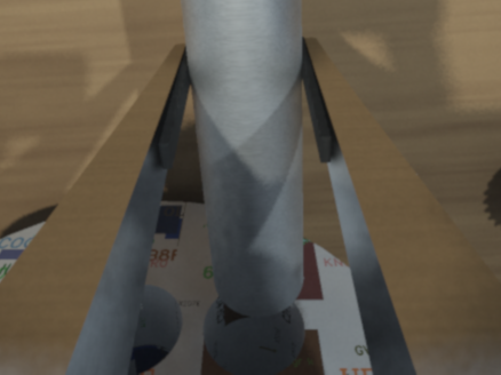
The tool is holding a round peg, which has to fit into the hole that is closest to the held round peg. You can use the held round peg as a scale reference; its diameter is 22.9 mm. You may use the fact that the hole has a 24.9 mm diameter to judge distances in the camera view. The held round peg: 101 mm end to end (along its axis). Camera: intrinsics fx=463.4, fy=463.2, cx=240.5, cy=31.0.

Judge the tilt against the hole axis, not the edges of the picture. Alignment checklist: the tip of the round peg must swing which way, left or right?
left
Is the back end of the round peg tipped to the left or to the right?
left
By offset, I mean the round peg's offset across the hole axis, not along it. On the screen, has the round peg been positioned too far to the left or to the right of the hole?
It has been positioned too far to the right.
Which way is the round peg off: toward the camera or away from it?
Away from the camera, 8 mm.
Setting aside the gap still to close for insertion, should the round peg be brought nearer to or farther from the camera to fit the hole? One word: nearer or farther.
nearer
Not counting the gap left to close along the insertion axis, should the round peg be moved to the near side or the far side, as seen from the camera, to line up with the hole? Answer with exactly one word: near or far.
near
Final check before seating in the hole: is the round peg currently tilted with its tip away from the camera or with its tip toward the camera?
It is tilted with its tip 5° away from the camera.
